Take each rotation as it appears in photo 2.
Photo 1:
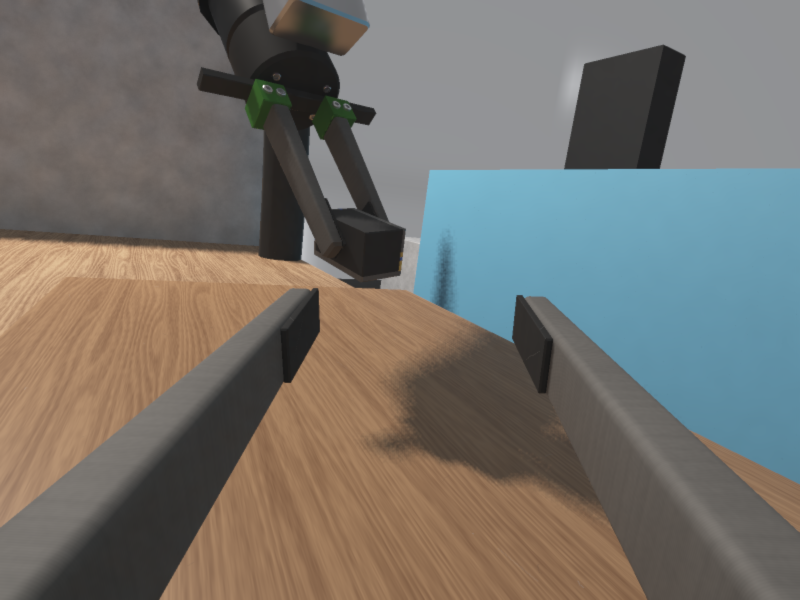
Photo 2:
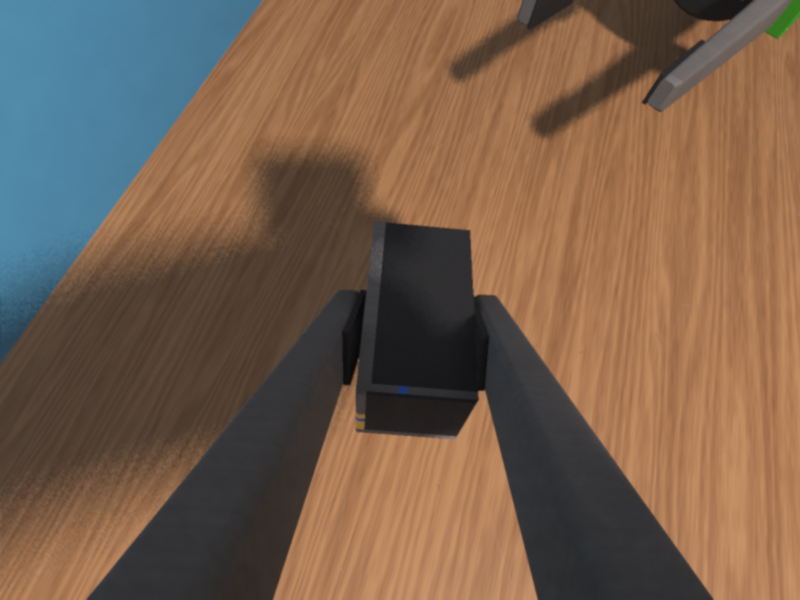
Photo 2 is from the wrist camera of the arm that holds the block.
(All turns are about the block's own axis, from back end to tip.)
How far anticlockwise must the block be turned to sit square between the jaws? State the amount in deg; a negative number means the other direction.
5
